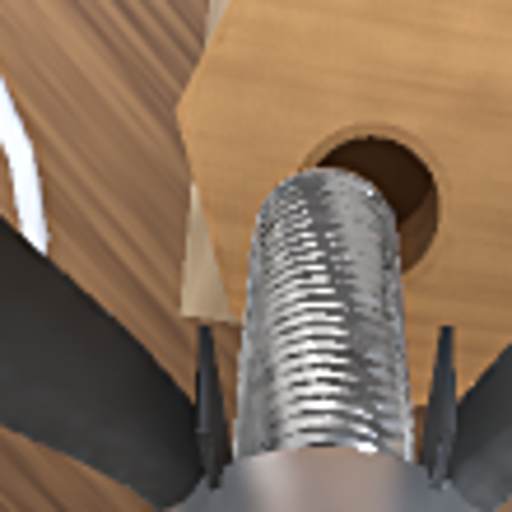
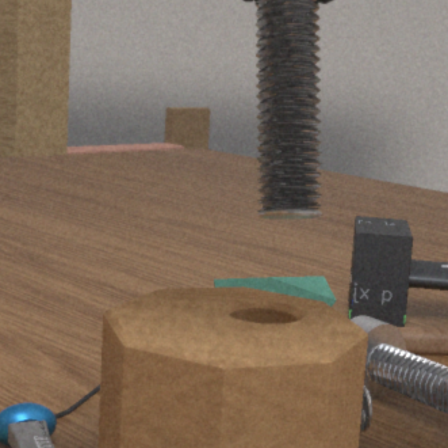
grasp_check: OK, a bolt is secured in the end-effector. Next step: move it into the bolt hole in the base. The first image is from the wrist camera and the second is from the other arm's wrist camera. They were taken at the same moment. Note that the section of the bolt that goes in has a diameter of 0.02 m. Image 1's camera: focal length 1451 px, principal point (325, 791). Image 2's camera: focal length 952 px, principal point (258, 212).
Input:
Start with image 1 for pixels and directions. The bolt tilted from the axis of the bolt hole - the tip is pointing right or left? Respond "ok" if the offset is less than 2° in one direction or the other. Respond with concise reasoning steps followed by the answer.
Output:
Tip at (324, 237)
50 mm back along its center line: (324, 428)
If it were straight, that would be at (301, 311)
The difference has a component of 21.3 px right
At about 9.23 px/mm, that's 21.3 / 9.23 = 2.3 mm
Its back end leans asin(2.3 / 50) = 3° that way, so its tip points left
Final answer: left
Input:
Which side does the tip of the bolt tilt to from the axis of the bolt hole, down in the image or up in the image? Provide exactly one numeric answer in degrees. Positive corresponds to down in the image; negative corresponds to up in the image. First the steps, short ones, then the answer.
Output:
Tip at (324, 237)
50 mm back along its center line: (324, 428)
If it were straight, that would be at (301, 311)
The difference has a component of 121.0 px down in the image
At about 9.38 px/mm, that's 121.0 / 9.38 = 12.9 mm
Its back end leans asin(12.9 / 50) = 15° that way, so its tip points up in the image
Final answer: -15
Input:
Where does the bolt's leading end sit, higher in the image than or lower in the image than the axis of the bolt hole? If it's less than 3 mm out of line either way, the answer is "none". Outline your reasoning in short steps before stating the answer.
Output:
Tip at (324, 237), bolt hole at (370, 213)
Gap along the axis ≈ 29.9 mm
Pushed straight in, it lands at (334, 207)
Its miss has a component of 5.0 px up in the image
Scale that way ≈ 6.96 px/mm
Offset = 5.0 / 6.96 = 0.7 mm
Final answer: none
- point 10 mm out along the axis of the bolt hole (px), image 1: (369, 222)
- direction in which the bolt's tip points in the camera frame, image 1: [0.00, -0.70, 0.72]
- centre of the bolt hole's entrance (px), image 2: (264, 311)
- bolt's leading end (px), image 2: (289, 217)
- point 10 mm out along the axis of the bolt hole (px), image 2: (266, 280)
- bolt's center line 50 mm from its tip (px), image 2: (288, 53)
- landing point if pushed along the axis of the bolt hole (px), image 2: (282, 313)
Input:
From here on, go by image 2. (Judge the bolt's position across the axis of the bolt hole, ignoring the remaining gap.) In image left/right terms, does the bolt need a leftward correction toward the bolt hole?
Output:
Yes
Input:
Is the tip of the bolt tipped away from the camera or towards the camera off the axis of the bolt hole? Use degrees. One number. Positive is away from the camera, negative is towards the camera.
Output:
-15
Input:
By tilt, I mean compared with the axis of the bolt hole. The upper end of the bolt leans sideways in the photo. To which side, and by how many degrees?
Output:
Left, 5°
